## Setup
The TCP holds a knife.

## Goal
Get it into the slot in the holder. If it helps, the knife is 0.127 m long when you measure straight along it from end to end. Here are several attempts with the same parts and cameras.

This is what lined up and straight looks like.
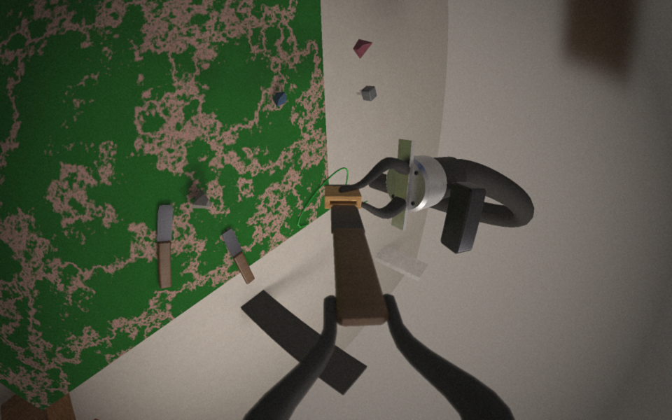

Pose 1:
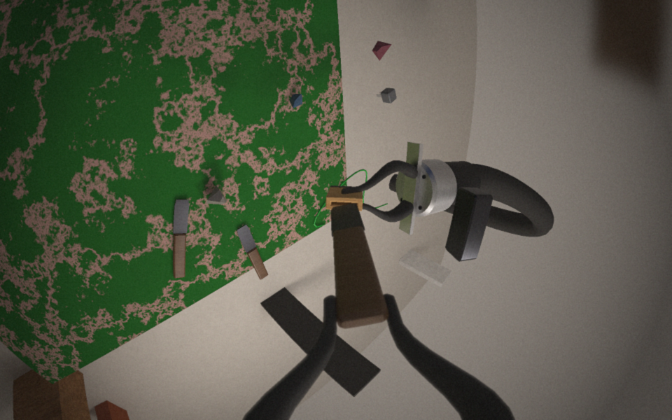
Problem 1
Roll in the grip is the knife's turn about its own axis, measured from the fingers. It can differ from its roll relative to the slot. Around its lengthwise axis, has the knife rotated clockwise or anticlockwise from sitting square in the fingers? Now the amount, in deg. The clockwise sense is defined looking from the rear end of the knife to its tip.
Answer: 12° anticlockwise

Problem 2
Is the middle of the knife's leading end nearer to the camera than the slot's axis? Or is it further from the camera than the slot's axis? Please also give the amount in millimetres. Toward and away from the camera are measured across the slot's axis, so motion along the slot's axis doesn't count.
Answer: 2.0 mm nearer

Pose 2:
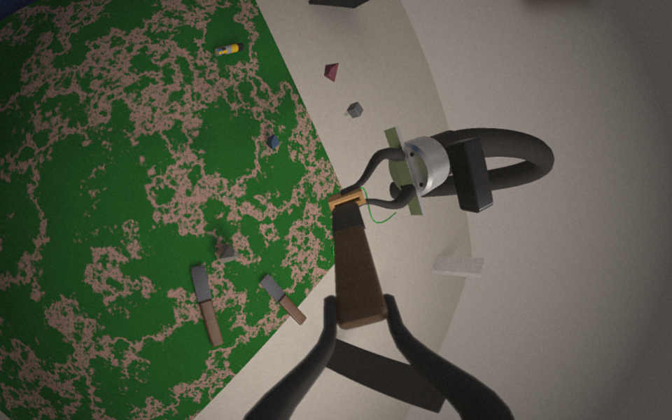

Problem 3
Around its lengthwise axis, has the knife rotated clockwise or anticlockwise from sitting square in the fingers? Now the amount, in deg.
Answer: 19° anticlockwise

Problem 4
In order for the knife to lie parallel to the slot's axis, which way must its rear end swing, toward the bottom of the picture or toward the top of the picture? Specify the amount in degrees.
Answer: 9° up

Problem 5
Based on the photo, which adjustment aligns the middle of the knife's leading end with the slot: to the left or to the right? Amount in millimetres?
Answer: 2.1 mm right

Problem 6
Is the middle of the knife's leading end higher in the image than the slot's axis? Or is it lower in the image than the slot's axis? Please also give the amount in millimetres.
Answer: 0.2 mm lower

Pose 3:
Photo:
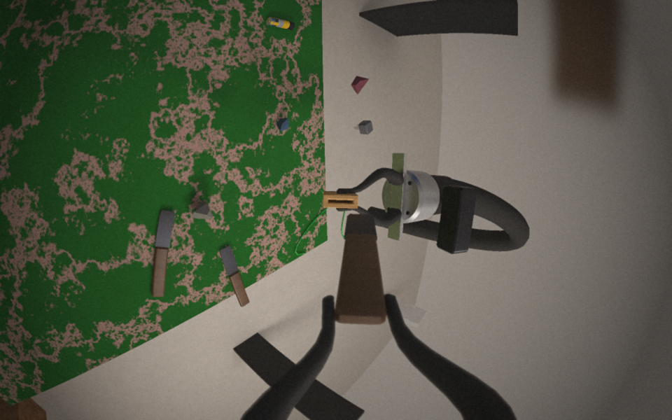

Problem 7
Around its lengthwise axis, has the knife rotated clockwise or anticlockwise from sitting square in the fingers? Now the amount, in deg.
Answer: 0°

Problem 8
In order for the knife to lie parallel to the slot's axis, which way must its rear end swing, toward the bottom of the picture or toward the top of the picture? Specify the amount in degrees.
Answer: 8° up

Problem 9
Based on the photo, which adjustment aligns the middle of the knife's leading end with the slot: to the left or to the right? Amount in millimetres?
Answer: 15.3 mm left

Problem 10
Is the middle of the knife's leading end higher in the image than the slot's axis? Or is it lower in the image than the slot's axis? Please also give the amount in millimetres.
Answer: 8.5 mm lower

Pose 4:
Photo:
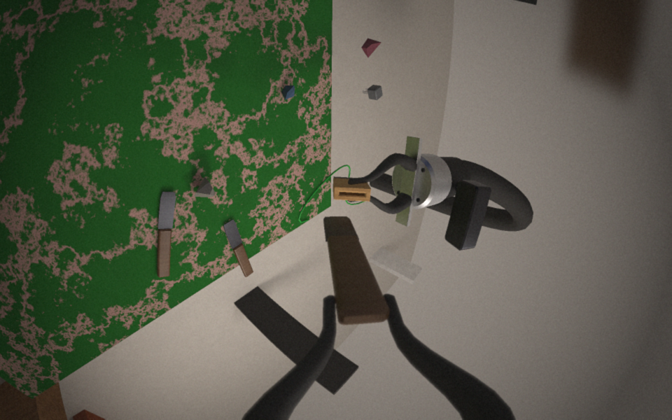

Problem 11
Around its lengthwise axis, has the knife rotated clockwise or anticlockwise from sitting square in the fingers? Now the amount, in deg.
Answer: 0°

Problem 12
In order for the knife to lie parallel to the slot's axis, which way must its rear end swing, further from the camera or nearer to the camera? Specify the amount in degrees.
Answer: 4° further

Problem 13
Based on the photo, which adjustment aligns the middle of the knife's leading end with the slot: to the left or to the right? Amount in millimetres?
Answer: 17.0 mm right

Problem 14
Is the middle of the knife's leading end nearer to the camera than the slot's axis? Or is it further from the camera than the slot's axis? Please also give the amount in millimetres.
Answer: 13.4 mm further

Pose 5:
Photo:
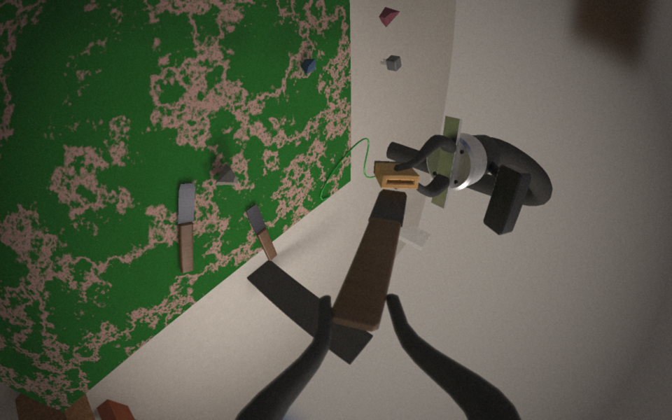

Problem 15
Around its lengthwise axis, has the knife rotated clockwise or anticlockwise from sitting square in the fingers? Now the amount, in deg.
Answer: 1° anticlockwise

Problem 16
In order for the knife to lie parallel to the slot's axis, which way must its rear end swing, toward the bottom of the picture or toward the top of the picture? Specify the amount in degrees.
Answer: 0°

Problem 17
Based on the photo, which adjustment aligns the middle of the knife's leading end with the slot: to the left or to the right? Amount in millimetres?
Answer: 6.0 mm right

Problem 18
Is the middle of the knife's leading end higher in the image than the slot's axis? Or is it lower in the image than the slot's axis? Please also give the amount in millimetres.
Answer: 5.5 mm lower

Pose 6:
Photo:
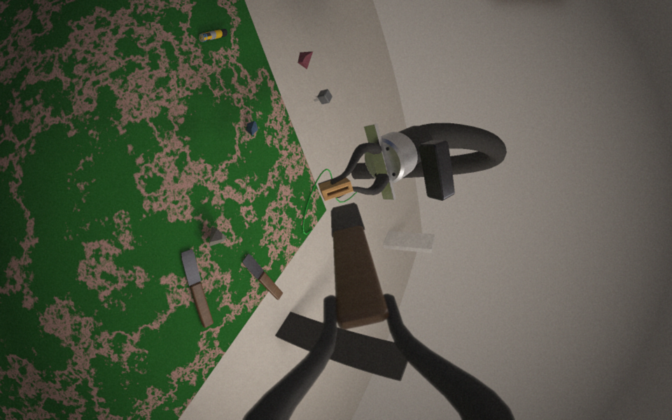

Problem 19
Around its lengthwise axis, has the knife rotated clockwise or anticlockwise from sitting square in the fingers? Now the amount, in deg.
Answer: 15° anticlockwise

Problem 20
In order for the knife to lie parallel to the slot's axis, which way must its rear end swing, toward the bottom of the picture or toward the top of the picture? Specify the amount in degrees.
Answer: 3° up

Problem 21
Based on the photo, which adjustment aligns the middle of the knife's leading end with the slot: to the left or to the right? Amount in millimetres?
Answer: 4.5 mm right

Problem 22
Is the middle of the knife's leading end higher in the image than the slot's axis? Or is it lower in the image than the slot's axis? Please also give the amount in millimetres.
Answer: 0.6 mm higher

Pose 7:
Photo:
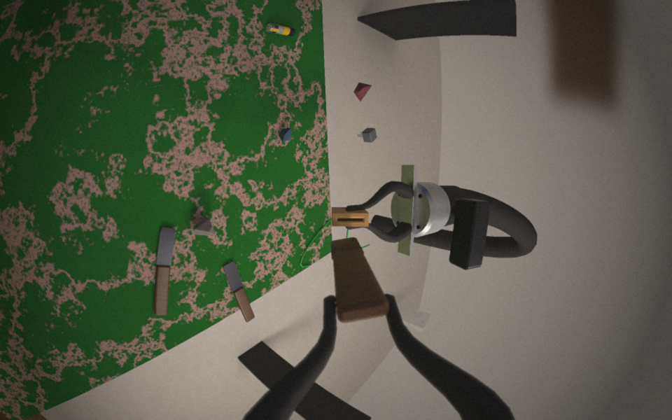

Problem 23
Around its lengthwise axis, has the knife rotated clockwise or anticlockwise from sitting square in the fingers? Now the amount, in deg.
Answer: 10° anticlockwise

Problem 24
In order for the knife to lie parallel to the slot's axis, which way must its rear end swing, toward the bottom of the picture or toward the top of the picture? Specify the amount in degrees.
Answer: 2° down

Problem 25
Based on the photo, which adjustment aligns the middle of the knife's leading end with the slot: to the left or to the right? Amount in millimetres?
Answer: 6.3 mm right

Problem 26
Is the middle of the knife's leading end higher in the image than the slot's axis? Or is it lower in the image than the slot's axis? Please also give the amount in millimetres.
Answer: 16.4 mm lower
